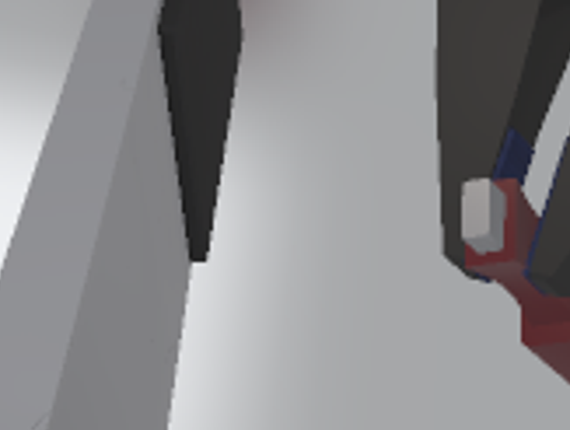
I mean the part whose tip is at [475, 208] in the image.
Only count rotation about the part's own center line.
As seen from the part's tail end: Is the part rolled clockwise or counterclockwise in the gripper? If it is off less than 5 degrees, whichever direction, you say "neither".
Clockwise
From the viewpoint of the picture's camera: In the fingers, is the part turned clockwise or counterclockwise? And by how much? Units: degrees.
18.8 degrees counterclockwise
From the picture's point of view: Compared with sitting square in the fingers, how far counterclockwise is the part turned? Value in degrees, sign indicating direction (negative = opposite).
18.8
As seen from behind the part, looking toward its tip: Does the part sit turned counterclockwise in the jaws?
No
